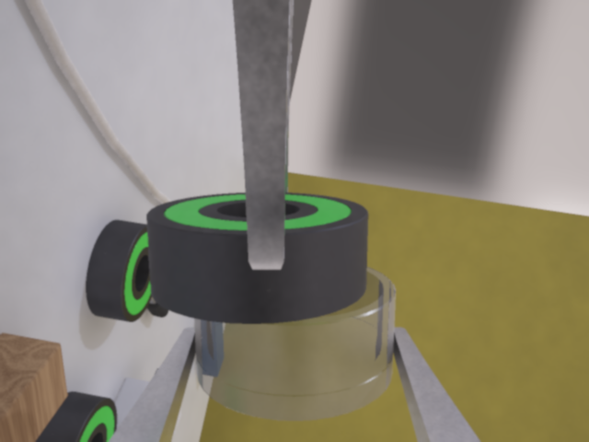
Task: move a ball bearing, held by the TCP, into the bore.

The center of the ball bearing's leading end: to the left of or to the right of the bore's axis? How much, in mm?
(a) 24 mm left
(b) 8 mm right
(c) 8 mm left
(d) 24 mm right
c

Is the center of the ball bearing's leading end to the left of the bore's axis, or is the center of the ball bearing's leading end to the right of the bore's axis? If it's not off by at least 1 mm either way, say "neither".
left

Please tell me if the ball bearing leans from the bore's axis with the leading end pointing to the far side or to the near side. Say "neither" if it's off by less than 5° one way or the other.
neither

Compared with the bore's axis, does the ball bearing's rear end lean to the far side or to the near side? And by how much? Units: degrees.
far side, 0.7°

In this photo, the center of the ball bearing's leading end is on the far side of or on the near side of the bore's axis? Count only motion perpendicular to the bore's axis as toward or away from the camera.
near side

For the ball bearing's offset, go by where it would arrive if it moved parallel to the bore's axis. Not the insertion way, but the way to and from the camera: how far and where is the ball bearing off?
26 mm too close to the camera
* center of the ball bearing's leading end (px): [259, 282]
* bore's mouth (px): [294, 283]
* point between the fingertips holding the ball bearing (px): [272, 232]
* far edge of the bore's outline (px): [292, 258]
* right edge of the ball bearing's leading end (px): [364, 281]
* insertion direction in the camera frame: [0.00, 0.98, 0.22]
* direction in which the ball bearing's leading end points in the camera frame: [0.00, 0.98, 0.21]
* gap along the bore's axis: 9 mm
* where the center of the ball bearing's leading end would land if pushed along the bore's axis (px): [260, 322]
